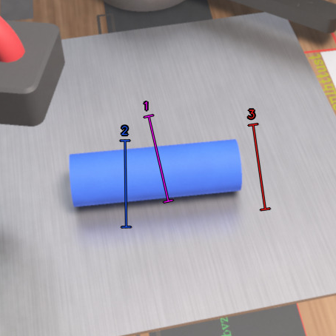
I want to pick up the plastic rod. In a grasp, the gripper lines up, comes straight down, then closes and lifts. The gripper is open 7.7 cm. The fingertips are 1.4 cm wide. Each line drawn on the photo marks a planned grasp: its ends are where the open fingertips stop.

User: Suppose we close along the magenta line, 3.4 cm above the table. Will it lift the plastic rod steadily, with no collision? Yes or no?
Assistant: No
